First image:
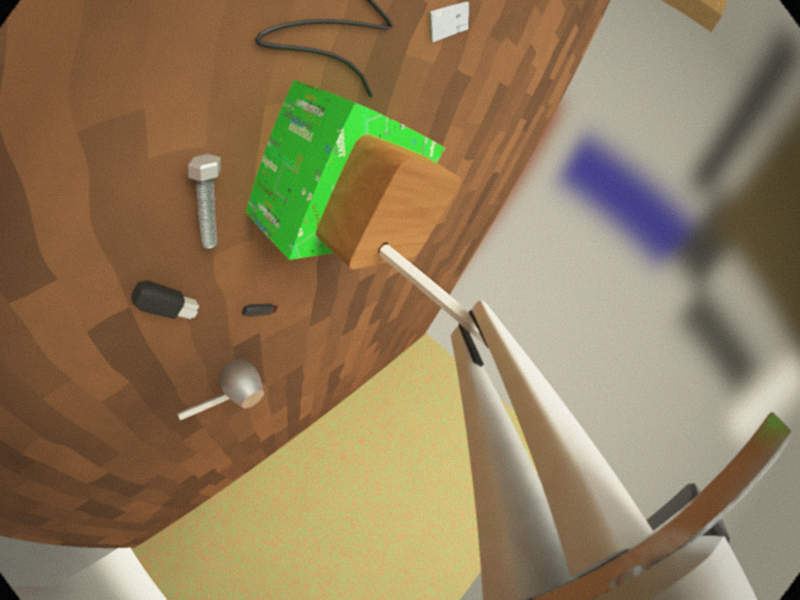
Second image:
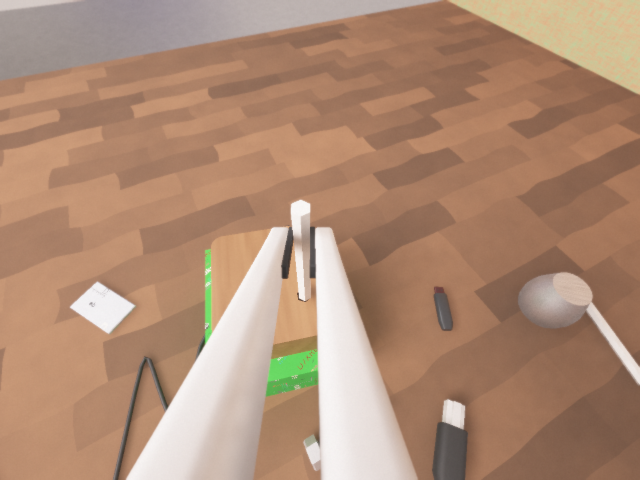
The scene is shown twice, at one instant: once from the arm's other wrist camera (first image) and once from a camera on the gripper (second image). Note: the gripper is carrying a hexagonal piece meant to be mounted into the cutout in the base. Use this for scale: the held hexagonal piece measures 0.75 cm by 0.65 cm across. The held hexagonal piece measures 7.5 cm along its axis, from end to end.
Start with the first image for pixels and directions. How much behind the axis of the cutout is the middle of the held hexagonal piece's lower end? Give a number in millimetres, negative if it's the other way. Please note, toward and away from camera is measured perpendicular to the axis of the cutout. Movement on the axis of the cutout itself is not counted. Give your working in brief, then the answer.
The first image: tip at (383, 250), cutout at (382, 247)
The second image: tip at (305, 294), cutout at (304, 295)
Let g be the gap along the axis, d the offset away from the first image's camera, and s the offset downward in the first image
s ≈ 0.7 mm
In the first image it looks 1.0 mm out along the axis: 0.9 g + 0.43 d = 1.0
In the second image it looks 0.1 mm out along the axis: 0.4 g + 0.87 d - 0.27 s = 0.1
Solving: g = 1.2 mm, d = -0.2 mm
Answer: -0.2
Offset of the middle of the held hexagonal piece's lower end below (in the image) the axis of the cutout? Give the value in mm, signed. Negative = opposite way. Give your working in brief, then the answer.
Tip at (383, 250), cutout at (382, 247)
Gap along the axis ≈ 1.2 mm
Pushed straight in, it lands at (382, 248)
Its miss has a component of 1.2 px toward the bottom of the picture
Scale that way ≈ 1.84 px/mm
Offset = 1.2 / 1.84 = 0.7 mm
Answer: 0.7
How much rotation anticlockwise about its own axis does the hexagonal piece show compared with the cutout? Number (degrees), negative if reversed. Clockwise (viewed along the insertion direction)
-11
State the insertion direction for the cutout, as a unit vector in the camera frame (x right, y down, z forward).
[-0.72, -0.64, 0.29]
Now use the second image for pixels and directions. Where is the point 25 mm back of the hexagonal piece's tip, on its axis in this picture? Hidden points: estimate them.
(304, 274)
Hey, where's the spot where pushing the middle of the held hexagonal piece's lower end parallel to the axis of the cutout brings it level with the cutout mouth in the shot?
(305, 295)
